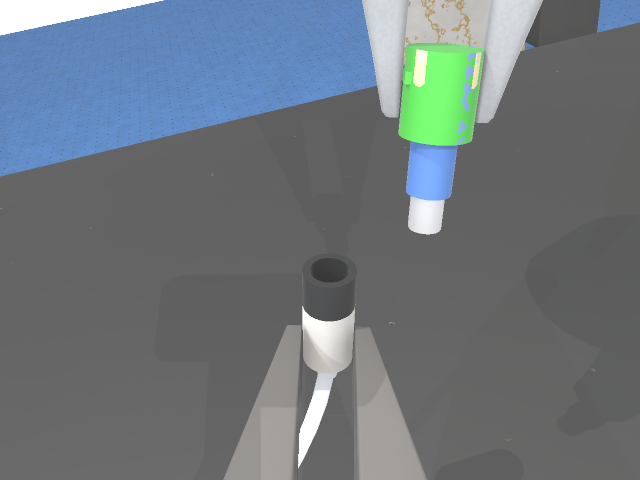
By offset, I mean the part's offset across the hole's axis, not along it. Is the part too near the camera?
No
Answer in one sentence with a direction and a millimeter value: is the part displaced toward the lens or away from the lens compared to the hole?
It is displaced 13.8 mm away from the lens.
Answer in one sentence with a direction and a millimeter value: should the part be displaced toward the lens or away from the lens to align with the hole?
It should be displaced 13.8 mm toward the lens.
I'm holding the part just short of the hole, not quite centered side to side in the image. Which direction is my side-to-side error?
Rightward.
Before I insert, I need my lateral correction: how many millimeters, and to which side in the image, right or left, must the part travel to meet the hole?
19.9 mm, left
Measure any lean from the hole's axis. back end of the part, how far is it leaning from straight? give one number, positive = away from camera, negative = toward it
+11°
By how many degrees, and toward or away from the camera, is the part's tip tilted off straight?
11 degrees, toward the camera.
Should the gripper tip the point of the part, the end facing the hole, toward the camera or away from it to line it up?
Away from it
